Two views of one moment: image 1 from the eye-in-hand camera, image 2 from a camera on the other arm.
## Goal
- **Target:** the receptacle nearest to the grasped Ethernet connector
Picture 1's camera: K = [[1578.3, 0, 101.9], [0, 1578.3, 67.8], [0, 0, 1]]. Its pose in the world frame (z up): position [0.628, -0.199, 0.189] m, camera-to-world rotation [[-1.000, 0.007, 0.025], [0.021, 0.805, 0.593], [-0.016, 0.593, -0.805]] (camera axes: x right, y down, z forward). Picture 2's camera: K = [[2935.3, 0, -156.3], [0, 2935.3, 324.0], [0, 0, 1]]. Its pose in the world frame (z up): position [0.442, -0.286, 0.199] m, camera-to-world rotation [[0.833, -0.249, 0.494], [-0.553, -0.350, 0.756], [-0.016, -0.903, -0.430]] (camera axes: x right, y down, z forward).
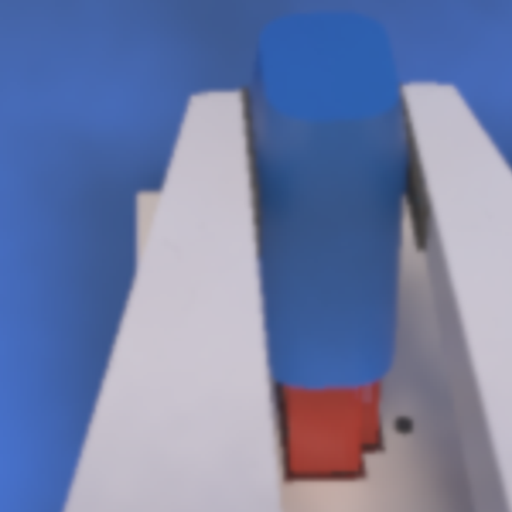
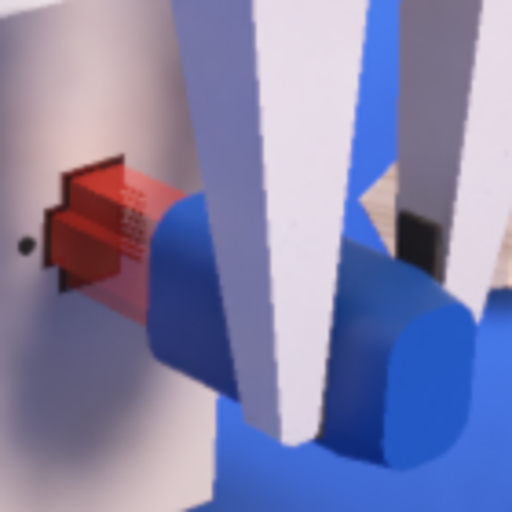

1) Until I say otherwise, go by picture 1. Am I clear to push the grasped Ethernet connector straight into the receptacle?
Yes. It's lined up and straight, so slide it straight in.
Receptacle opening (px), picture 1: [319, 429]
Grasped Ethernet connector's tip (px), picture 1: [319, 427]
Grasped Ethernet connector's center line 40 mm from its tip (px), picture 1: [326, 117]
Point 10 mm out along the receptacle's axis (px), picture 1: [321, 360]
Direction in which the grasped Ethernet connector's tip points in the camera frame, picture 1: [0.07, 0.80, 0.59]
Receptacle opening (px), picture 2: [91, 224]
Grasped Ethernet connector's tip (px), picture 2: [92, 224]
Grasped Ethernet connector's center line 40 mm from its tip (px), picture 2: [383, 364]
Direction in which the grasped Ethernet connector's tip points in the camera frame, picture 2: [-0.59, -0.34, 0.73]
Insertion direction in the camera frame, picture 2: [-0.59, -0.34, 0.73]
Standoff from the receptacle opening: 0.2 mm
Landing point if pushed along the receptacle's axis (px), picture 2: [91, 224]
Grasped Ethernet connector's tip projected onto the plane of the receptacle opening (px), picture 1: [319, 428]
